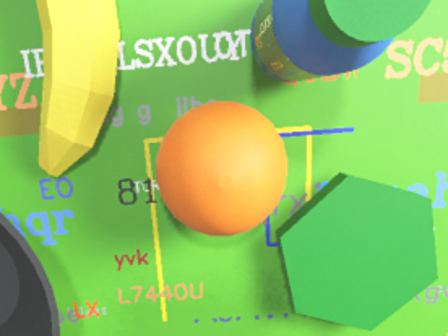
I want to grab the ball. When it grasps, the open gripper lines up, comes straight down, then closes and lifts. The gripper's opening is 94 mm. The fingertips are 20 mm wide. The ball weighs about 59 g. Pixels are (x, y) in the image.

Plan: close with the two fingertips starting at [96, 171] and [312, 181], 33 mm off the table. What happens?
It's held firmly, and lifts cleanly.
